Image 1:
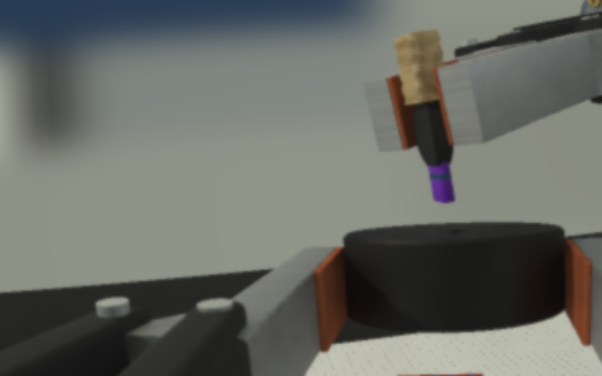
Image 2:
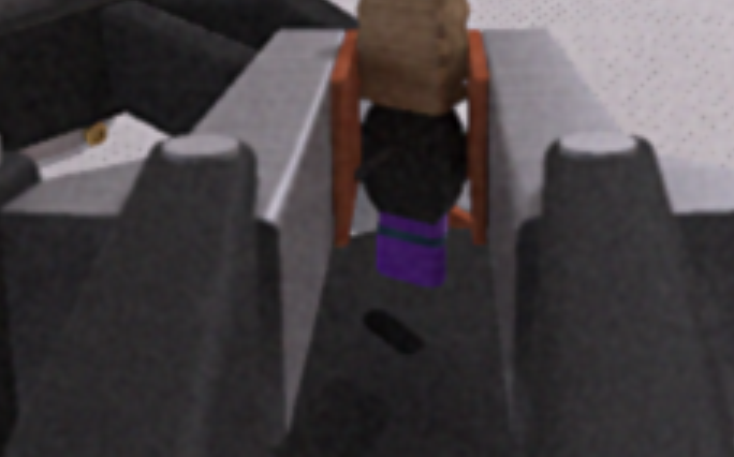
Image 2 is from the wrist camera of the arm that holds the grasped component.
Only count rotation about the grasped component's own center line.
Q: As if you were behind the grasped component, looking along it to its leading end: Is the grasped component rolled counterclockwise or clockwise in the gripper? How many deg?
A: 29 degrees clockwise

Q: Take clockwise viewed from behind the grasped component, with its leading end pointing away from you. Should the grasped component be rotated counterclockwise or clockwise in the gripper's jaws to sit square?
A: Counterclockwise

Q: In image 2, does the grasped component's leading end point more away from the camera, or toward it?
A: Away

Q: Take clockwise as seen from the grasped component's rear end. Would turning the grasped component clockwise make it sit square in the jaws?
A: No
